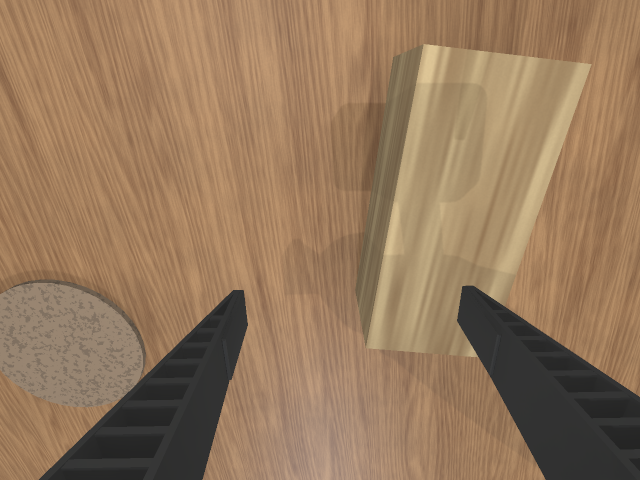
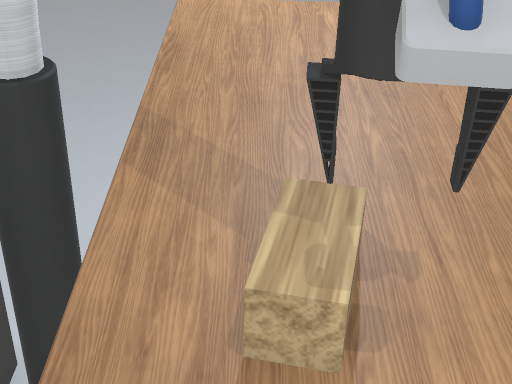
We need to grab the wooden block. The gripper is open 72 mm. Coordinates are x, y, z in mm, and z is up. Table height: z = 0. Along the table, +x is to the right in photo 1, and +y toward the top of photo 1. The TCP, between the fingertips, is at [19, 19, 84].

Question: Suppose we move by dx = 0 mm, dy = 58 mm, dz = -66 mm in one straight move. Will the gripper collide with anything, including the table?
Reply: Yes

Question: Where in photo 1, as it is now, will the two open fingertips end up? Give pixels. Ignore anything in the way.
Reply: [263, 115] and [425, 111]

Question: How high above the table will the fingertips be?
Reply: 18 mm

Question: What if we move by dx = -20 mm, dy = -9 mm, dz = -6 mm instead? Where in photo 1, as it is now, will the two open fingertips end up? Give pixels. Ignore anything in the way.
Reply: [196, 319] and [395, 315]

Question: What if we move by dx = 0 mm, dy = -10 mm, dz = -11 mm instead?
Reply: [253, 313] and [444, 309]

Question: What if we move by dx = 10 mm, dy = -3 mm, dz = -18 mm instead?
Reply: [282, 287] and [467, 283]

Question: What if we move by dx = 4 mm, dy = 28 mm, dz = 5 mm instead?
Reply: [248, 236] and [493, 231]

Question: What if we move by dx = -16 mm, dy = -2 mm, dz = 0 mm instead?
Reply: [197, 311] and [409, 307]
